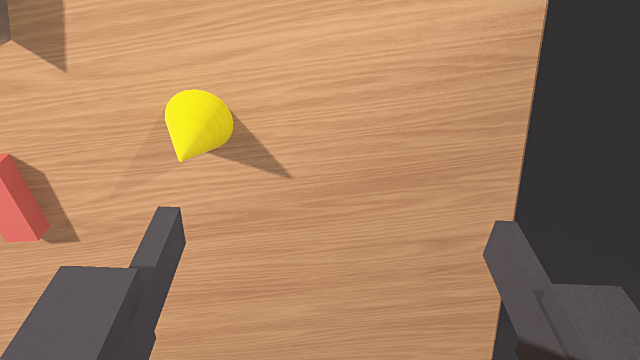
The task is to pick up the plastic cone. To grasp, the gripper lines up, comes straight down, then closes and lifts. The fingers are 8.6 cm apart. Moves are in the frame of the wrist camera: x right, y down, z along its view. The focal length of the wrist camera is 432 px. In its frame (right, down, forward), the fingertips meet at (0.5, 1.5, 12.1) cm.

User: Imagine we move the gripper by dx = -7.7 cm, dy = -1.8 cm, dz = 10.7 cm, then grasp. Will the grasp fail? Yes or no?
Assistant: Yes
